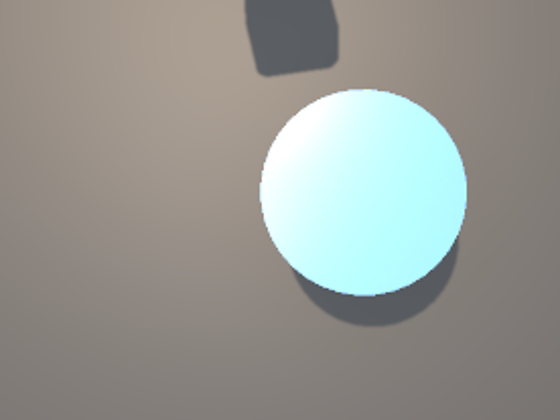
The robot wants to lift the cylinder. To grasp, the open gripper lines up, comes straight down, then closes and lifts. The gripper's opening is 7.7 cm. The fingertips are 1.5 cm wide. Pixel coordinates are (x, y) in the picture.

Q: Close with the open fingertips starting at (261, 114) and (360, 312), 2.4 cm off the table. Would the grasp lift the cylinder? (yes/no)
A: yes
